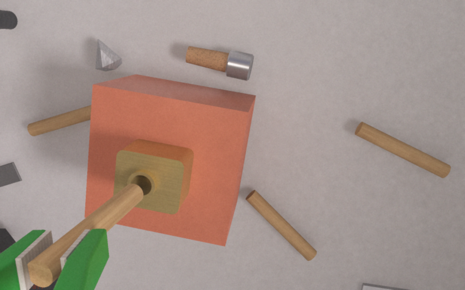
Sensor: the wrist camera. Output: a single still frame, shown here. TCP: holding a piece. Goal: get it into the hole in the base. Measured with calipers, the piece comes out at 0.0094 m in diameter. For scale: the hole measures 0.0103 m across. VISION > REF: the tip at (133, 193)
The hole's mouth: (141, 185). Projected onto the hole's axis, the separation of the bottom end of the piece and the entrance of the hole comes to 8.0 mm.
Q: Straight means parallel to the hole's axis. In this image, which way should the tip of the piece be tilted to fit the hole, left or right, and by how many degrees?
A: Left, 7 degrees
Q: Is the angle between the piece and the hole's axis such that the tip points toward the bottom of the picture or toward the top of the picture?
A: up
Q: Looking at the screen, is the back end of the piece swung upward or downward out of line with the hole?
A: downward
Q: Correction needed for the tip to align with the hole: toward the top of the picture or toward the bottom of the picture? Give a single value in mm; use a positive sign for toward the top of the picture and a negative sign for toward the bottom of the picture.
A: 0.7
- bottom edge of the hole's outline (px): (141, 195)
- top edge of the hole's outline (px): (140, 175)
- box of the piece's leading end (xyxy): [124, 183, 143, 202]
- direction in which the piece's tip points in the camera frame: [0.24, -0.29, 0.93]
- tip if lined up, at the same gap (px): (135, 191)
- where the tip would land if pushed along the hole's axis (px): (139, 186)
